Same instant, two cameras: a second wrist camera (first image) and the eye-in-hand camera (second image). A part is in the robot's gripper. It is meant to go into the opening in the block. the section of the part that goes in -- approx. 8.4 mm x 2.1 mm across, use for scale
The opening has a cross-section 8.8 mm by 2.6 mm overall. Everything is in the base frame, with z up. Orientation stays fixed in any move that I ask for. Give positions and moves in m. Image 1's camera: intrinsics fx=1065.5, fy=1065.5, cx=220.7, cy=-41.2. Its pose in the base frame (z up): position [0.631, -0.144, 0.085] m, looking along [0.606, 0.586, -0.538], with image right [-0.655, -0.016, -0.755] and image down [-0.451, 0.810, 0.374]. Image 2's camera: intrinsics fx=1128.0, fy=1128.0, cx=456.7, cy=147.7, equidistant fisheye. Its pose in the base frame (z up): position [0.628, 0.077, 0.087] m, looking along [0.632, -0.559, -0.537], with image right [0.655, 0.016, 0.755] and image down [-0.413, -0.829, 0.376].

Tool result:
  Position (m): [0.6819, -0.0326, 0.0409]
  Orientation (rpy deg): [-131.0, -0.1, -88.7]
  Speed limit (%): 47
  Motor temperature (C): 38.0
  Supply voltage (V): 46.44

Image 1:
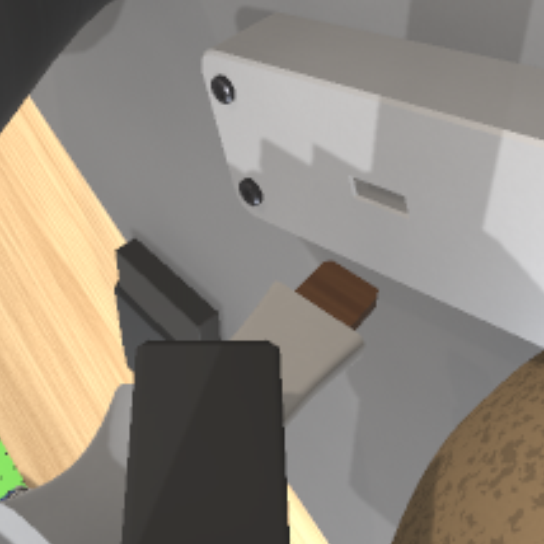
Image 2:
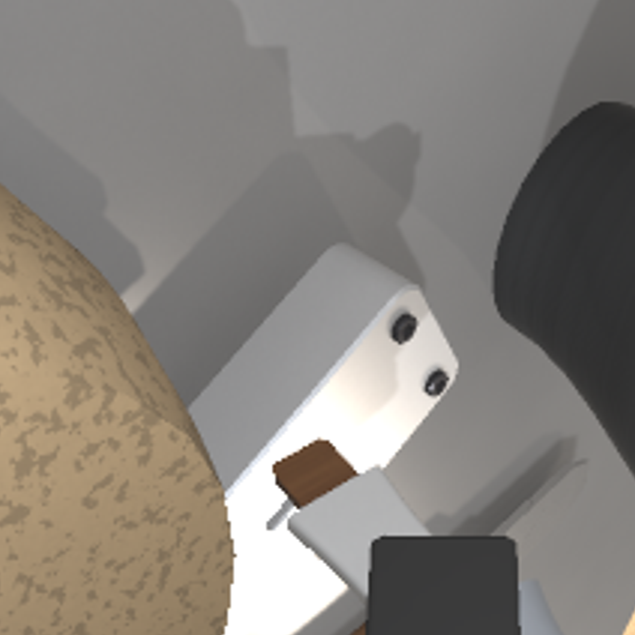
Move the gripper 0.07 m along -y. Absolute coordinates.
[0.6819, -0.1026, 0.0409]
